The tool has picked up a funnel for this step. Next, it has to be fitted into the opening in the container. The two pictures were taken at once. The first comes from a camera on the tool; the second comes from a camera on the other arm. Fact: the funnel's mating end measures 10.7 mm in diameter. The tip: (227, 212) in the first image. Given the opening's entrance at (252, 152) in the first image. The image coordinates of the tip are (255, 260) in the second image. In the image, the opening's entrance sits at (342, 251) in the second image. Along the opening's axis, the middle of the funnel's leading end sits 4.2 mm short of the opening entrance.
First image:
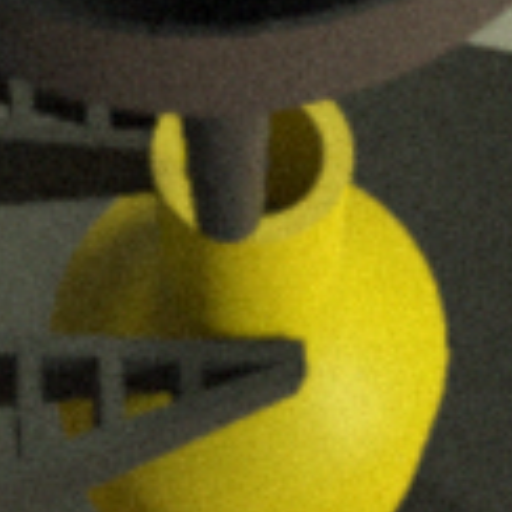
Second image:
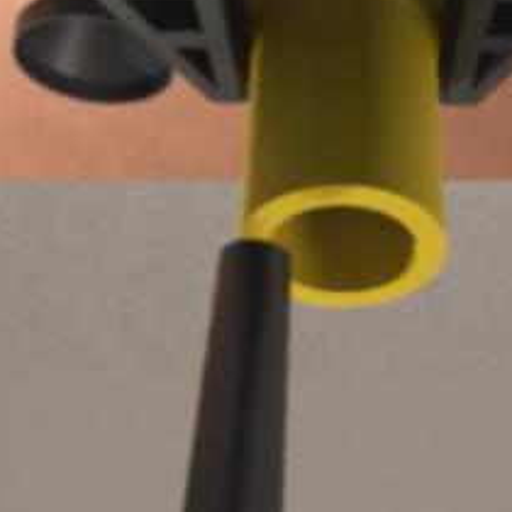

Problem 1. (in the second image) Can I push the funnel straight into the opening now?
No. Shift the funnel 10 mm right and 3 mm away from the camera. Then slide it straight in.
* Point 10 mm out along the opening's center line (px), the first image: (253, 113)
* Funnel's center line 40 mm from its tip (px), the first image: (220, 40)
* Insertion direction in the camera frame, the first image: [0.01, 0.39, 0.92]
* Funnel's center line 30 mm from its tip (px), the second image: (233, 505)
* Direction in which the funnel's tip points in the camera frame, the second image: [0.02, -0.86, 0.51]
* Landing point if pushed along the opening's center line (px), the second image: (257, 231)
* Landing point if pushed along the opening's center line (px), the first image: (227, 226)
